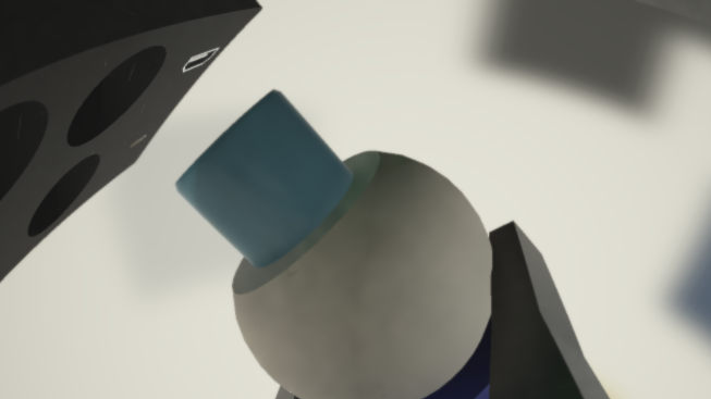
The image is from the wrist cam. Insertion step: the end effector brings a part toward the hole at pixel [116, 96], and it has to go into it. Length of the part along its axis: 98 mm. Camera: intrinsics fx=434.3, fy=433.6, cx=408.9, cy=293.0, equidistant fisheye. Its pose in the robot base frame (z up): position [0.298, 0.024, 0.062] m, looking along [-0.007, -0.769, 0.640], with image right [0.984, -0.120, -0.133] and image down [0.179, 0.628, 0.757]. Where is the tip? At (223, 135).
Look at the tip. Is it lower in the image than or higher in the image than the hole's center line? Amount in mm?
10.0 mm higher
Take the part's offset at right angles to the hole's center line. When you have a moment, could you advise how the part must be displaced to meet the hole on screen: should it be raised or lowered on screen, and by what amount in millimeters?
Lowered, 10.0 mm
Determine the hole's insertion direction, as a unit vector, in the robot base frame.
[-0.71, 0.02, -0.70]
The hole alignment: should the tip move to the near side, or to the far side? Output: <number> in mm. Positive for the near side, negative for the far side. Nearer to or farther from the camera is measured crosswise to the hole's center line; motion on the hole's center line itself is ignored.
-9.8
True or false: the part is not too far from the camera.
True
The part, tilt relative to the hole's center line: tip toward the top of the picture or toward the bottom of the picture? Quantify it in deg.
0.4° up
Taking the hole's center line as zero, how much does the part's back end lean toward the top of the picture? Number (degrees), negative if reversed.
-0.4
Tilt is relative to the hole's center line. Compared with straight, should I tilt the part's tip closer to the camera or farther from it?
Farther from the camera.
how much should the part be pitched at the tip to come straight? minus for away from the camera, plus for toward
-3.3°
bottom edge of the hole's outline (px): (72, 146)
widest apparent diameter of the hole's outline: 136 px
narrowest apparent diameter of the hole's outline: 39 px
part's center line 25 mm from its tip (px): (307, 224)
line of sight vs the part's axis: 88.6°
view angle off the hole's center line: 71.8°
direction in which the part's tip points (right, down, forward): [-0.58, -0.63, -0.51]
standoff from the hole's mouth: 24.5 mm
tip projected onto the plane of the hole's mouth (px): (142, 50)
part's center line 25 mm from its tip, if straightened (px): (309, 224)
